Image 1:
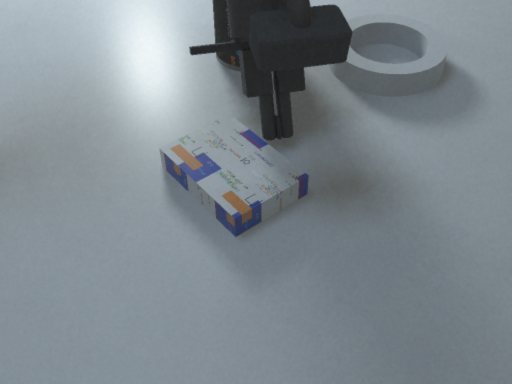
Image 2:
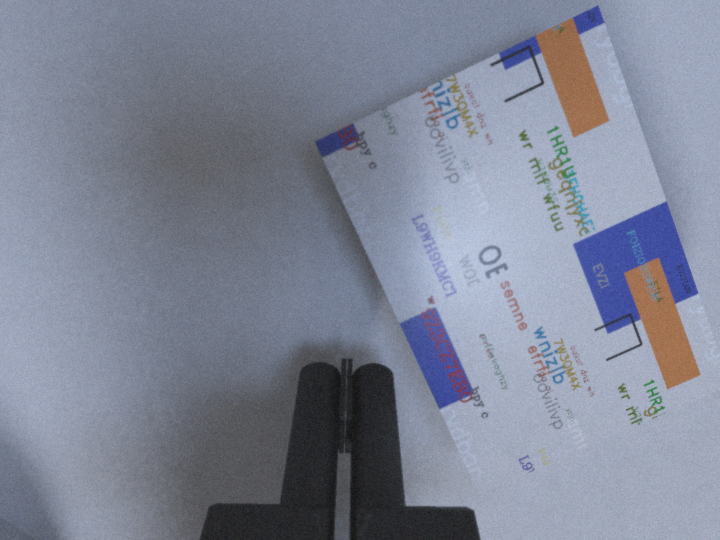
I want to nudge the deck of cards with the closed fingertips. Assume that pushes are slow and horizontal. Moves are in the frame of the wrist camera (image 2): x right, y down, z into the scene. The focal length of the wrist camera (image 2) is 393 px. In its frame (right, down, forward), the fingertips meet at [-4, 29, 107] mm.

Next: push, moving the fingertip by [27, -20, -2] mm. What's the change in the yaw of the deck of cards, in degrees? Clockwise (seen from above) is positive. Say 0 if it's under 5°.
0
